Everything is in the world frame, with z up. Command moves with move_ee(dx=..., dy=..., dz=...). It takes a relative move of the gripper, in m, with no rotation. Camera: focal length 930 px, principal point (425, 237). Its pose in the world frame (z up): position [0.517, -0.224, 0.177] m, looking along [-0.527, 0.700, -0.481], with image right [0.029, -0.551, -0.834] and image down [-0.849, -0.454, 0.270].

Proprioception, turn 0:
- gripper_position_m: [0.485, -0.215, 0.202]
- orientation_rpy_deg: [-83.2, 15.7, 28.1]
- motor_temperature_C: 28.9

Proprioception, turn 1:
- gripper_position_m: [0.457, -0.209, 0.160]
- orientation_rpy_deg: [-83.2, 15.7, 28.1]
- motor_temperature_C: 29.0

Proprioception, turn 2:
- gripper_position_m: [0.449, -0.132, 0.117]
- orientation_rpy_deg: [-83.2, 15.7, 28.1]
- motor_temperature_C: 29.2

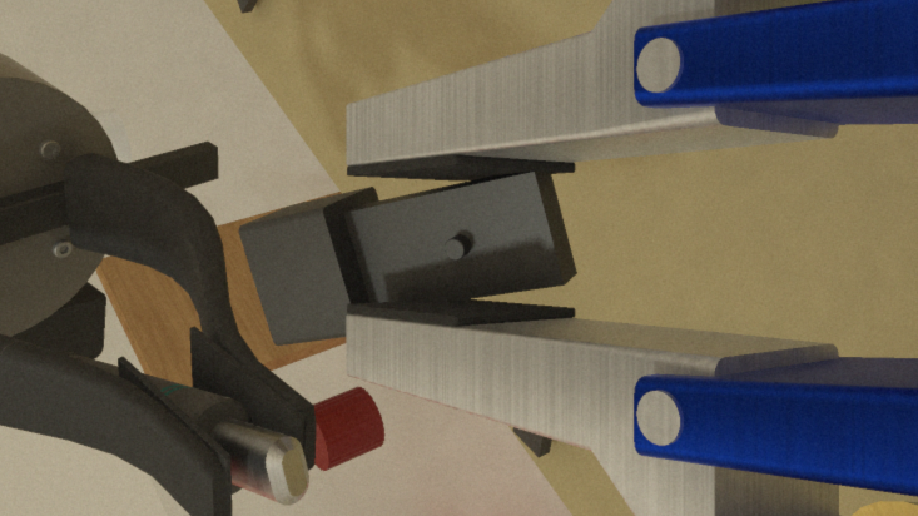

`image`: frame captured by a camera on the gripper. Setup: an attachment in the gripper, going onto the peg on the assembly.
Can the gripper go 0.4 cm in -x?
move_ee(dx=-0.004, dy=0.000, dz=0.000)
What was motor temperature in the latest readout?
29.2 C
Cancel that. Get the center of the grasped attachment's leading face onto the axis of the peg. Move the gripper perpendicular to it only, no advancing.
move_ee(dx=-0.032, dy=-0.014, dz=0.001)
